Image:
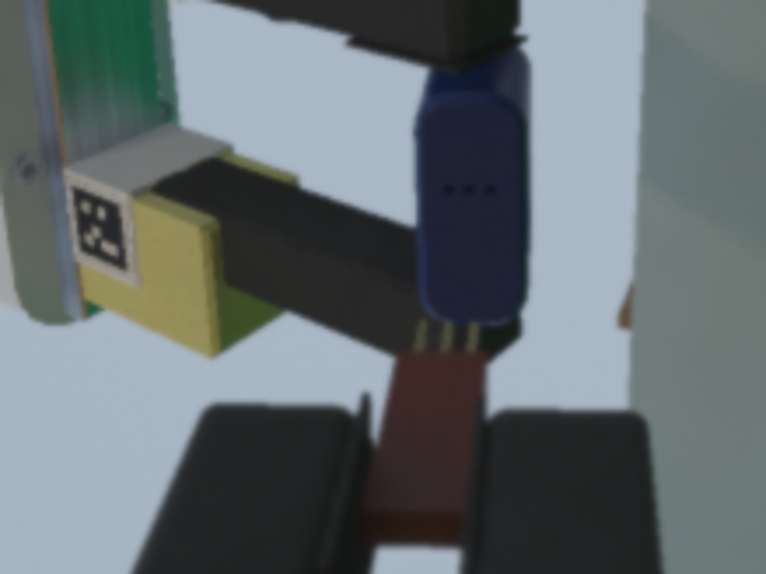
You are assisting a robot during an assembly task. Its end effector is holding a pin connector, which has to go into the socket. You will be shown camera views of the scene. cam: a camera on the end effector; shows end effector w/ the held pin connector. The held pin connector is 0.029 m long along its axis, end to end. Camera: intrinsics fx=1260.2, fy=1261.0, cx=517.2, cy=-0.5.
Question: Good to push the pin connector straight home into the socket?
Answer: Yes. It's lined up and straight, so guide it straight in.
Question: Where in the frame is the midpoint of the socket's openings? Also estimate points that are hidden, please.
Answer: (469, 190)
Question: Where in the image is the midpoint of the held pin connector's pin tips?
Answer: (448, 324)
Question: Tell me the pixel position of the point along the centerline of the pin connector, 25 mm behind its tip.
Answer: (422, 497)
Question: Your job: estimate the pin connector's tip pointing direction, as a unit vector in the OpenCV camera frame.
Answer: [0.03, -0.31, 0.95]
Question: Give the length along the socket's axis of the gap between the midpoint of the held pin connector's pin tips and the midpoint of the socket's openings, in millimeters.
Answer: 29.4 mm
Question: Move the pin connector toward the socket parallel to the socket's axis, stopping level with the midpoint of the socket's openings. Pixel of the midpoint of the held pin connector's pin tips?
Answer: (469, 189)
